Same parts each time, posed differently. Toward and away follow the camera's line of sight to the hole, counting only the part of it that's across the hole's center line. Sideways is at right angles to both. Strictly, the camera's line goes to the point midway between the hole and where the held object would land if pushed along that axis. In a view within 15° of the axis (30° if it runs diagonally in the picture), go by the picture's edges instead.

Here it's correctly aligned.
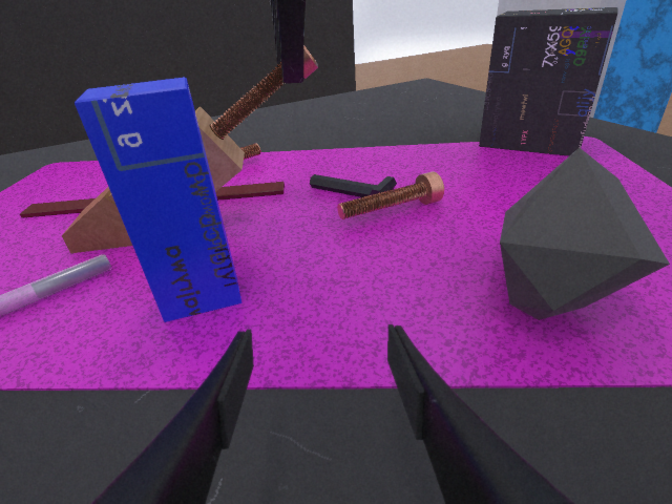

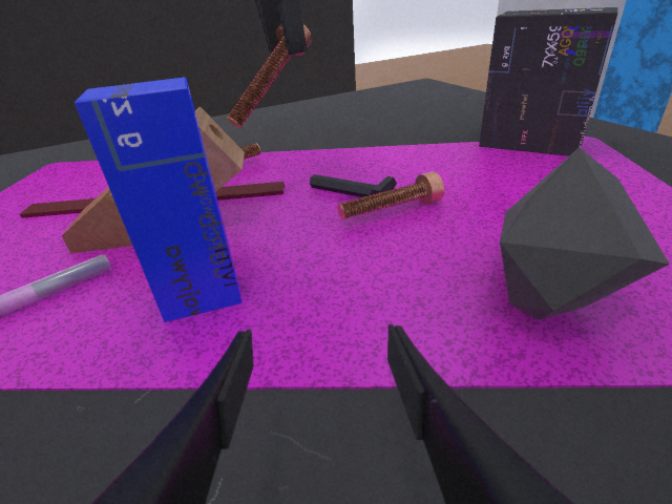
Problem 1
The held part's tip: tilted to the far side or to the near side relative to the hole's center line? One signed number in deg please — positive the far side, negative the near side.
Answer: -25
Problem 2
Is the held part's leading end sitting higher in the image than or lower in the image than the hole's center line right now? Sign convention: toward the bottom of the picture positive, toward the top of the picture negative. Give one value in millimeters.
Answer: 2
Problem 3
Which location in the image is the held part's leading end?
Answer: (233, 123)

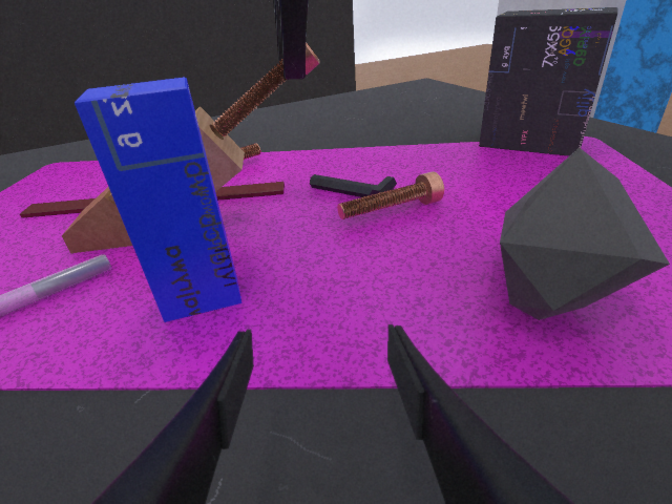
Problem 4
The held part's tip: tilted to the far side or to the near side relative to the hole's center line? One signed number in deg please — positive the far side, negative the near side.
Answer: 0
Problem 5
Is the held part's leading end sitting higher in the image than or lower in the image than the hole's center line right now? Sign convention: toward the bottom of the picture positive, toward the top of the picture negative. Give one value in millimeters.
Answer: 0
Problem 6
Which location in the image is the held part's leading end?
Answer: (219, 129)

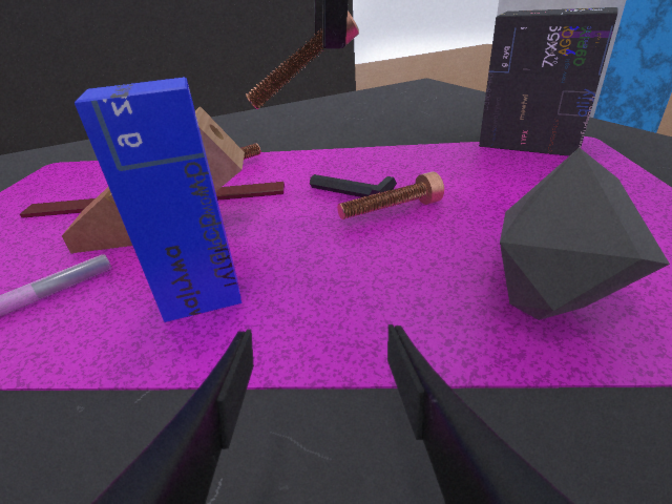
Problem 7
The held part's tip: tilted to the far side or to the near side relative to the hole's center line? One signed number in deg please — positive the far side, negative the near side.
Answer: 0
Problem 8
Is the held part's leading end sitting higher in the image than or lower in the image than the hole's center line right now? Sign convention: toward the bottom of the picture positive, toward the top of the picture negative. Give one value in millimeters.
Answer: 1
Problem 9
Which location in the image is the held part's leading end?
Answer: (251, 102)

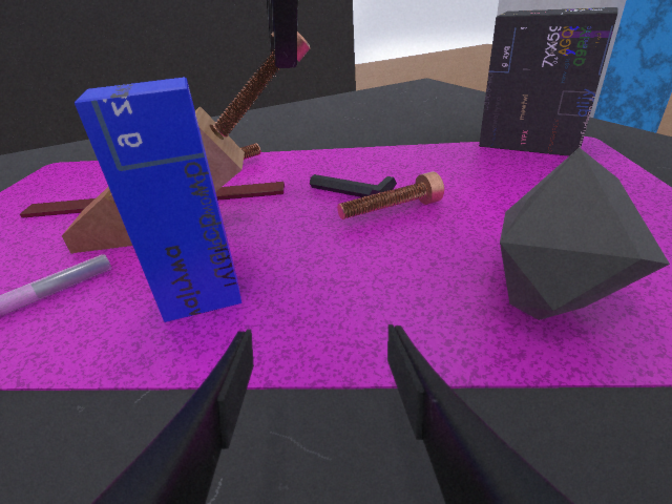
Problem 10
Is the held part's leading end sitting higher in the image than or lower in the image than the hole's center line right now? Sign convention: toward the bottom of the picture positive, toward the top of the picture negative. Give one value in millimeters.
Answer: 1
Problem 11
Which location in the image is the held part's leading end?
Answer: (219, 131)

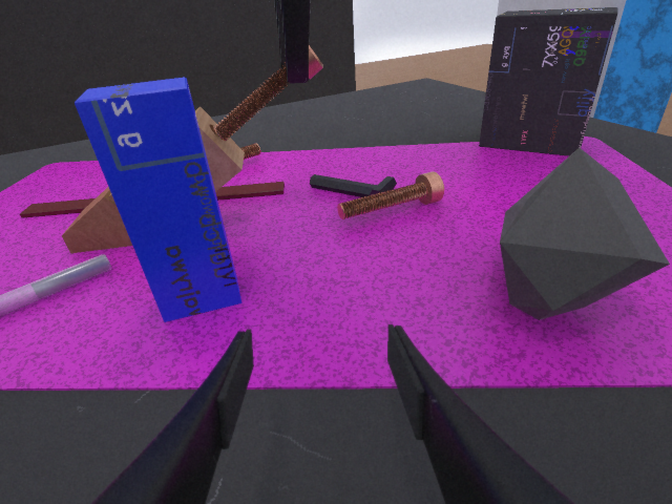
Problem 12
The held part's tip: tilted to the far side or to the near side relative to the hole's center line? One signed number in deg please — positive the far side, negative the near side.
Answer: -1
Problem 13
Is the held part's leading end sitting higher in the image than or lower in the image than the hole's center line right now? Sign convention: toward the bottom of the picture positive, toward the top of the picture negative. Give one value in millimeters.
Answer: 2
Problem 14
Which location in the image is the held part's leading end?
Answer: (219, 134)

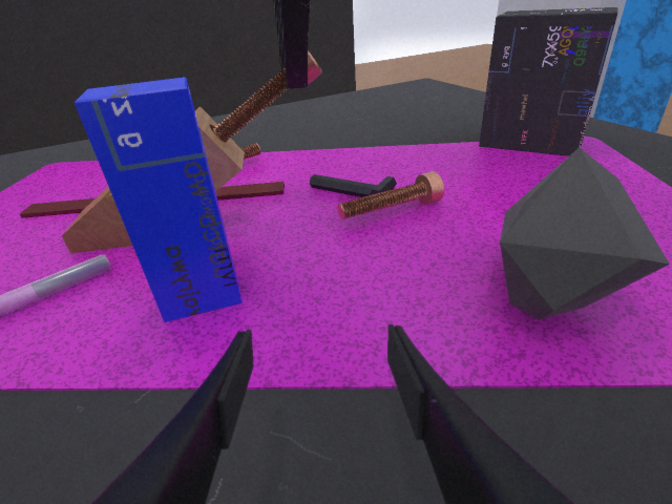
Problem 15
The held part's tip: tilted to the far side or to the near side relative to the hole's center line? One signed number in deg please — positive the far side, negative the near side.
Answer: -1
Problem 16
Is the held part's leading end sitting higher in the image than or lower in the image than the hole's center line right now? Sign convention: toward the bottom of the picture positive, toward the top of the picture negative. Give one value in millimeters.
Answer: 2
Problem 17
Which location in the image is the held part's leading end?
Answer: (219, 135)
